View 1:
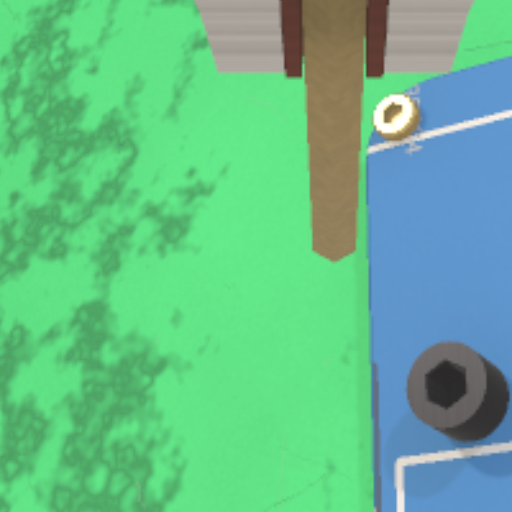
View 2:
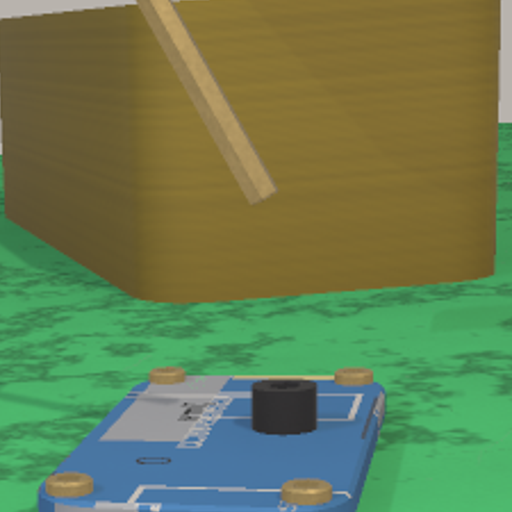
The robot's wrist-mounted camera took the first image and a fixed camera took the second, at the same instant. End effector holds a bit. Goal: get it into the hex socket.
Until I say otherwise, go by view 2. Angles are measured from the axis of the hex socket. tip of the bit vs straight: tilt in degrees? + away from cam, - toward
-7.1°
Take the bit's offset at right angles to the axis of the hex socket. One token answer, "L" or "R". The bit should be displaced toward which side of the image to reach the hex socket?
R
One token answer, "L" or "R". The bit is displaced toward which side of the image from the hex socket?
L
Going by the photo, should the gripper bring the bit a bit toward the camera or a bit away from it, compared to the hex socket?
A bit away from the camera, 5.7 mm.
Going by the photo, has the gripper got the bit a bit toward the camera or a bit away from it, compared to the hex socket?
A bit toward the camera, 5.7 mm.
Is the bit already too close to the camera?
Yes
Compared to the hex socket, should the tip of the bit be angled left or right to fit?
Left.
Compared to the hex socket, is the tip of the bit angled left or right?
Right.
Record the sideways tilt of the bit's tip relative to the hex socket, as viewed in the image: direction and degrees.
Right, 27.8°
